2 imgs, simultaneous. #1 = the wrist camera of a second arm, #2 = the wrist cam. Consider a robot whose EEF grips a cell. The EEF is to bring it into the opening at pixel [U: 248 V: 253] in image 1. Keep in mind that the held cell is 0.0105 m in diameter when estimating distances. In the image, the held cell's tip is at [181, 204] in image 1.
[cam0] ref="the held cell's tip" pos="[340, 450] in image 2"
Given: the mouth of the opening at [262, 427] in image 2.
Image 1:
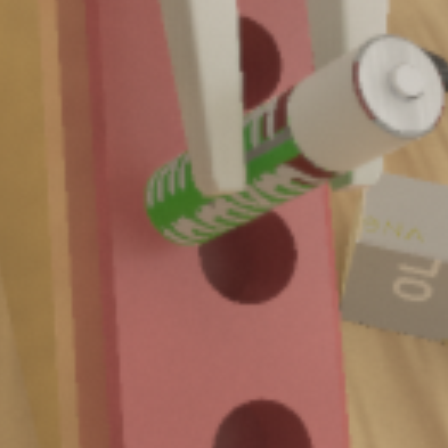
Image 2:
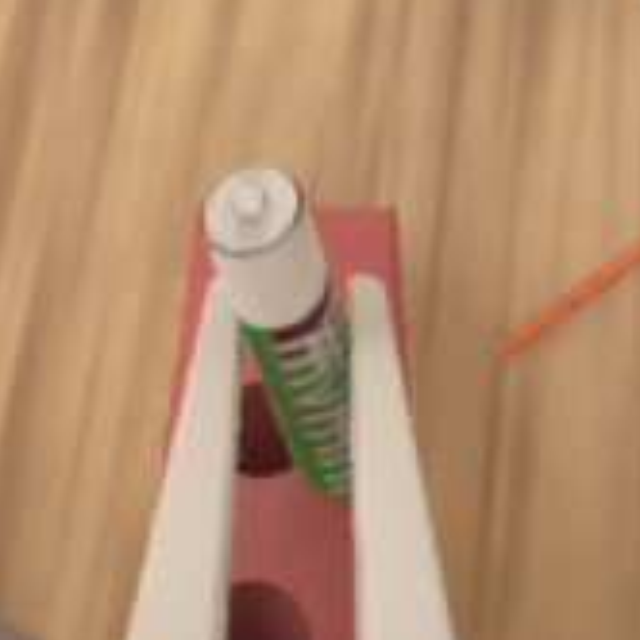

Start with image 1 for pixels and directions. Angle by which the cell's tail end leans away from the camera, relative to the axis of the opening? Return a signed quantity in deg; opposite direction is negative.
15
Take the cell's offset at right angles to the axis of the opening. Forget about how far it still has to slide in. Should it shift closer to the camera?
No
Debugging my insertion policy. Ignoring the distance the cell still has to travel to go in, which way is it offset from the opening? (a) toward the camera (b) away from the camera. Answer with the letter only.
a
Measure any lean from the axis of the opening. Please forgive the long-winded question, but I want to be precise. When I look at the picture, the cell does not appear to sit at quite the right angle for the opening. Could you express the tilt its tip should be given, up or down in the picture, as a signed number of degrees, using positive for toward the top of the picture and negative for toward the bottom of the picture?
+5°
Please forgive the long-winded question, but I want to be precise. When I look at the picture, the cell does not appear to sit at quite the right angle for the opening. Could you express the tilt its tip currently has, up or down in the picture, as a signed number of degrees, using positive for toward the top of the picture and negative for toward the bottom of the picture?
-5°
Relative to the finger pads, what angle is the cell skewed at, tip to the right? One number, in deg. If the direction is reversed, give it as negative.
-13
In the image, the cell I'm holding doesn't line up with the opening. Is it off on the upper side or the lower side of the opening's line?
upper
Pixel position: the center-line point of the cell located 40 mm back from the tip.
[376, 98]
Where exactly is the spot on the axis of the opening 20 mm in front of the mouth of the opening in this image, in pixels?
[305, 240]
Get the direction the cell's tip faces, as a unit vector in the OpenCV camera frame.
[-0.39, 0.31, 0.87]
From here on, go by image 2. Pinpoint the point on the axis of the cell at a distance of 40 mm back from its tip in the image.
[260, 233]
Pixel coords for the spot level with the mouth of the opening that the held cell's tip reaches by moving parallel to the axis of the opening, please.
[339, 476]
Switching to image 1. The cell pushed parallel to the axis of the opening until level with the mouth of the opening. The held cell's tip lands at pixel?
[172, 208]
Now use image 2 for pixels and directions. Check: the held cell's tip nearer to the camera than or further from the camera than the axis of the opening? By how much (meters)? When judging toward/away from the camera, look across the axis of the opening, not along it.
Nearer, 0.0060 m
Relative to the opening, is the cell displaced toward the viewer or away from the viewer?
Toward the viewer
